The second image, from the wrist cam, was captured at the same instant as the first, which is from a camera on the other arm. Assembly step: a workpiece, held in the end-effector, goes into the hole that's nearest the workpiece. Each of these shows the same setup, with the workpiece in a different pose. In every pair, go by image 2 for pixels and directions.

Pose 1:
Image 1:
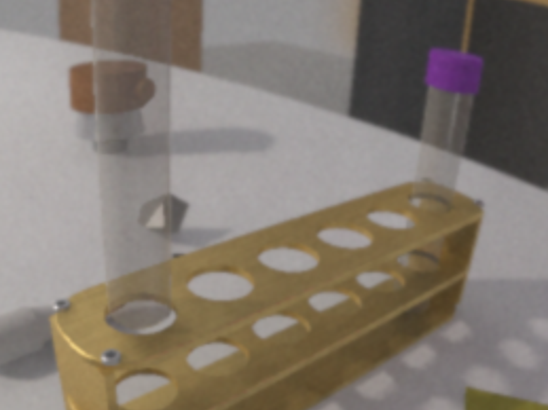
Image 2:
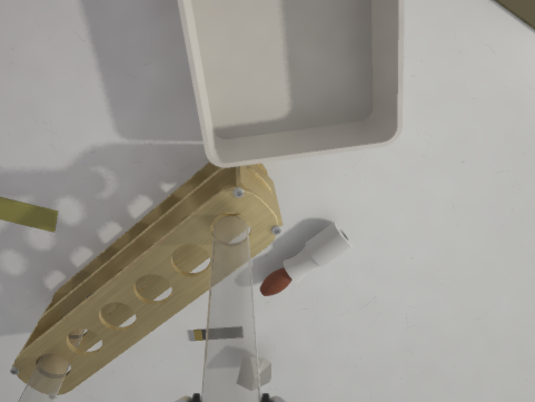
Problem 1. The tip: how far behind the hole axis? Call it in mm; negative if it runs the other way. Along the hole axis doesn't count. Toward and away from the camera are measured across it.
0

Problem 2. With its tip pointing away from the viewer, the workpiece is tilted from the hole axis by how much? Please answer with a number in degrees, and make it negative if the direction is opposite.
0

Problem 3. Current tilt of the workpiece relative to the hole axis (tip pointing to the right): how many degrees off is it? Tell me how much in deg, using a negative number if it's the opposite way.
0

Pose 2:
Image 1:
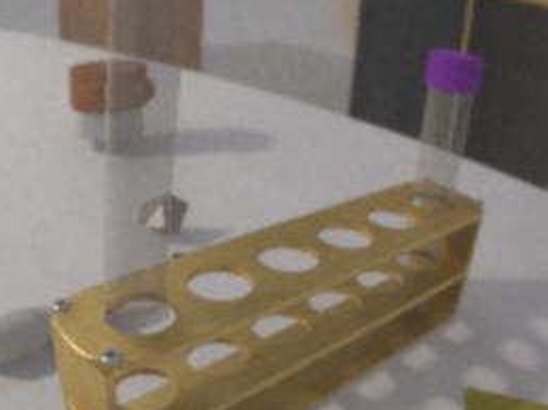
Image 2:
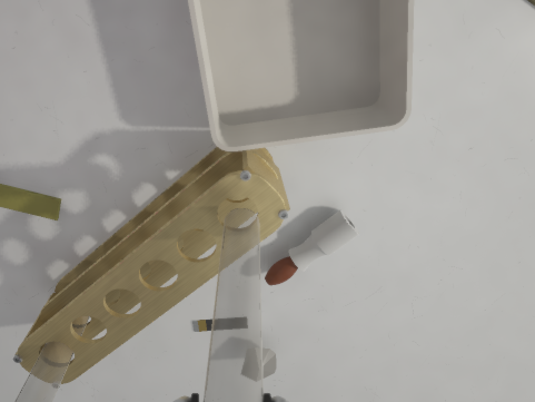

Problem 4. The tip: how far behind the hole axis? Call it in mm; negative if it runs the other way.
4

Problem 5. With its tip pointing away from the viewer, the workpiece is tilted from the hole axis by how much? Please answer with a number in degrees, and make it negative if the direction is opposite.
-3

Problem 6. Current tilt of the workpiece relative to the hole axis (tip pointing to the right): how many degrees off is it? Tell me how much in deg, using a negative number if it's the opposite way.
3

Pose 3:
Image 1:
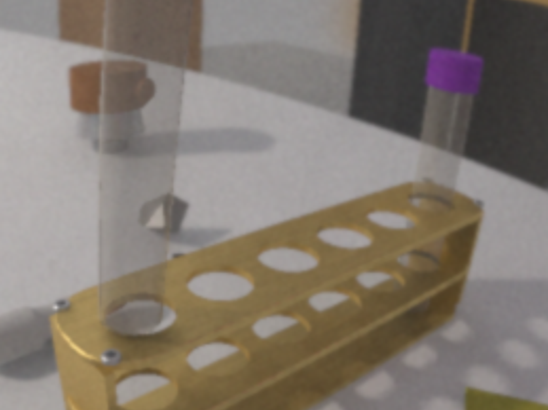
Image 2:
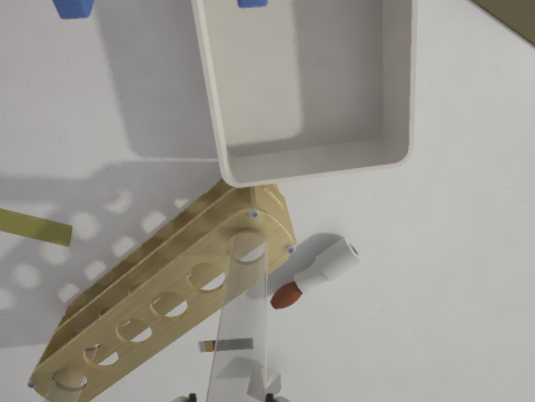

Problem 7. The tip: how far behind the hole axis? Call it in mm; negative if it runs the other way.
-4

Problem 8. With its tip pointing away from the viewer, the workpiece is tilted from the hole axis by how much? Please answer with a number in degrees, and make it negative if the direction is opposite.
6

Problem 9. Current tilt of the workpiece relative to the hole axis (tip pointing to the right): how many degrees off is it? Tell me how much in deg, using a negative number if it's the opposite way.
5
